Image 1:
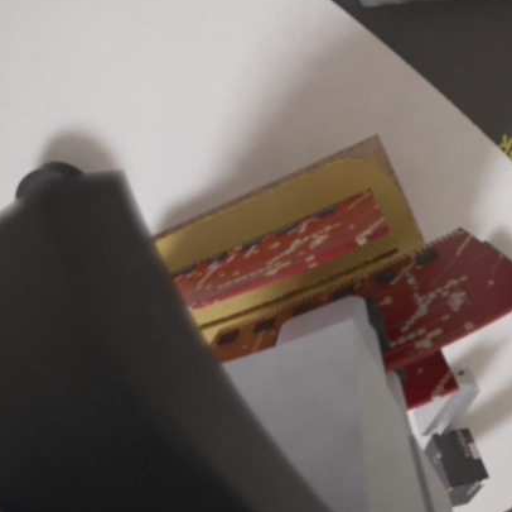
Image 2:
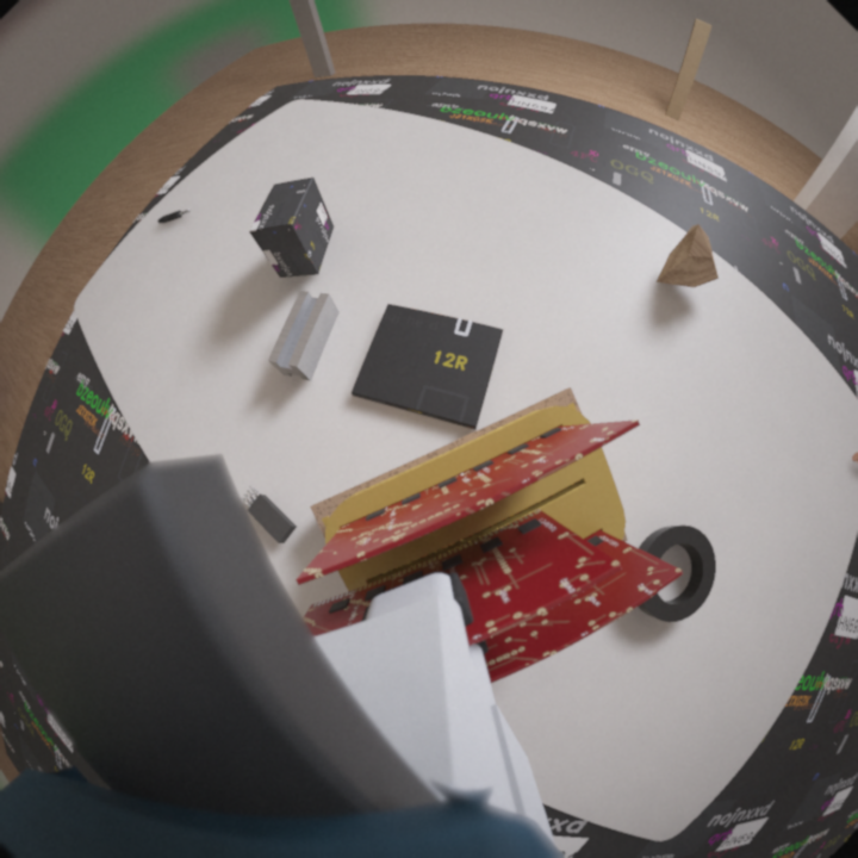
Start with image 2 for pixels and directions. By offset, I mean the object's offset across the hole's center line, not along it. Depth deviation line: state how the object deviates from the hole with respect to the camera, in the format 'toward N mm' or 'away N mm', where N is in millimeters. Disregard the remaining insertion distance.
away 2.7 mm
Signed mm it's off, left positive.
23.3 mm
